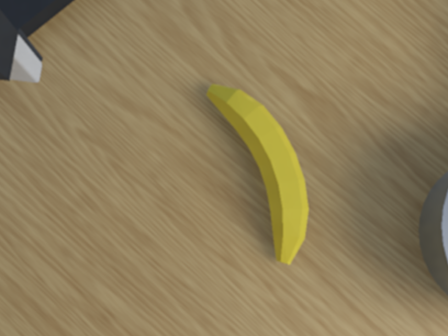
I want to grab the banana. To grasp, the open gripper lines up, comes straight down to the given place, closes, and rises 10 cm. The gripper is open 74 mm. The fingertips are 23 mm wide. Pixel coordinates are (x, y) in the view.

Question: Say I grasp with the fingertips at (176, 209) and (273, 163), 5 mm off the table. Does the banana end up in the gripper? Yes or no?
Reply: No
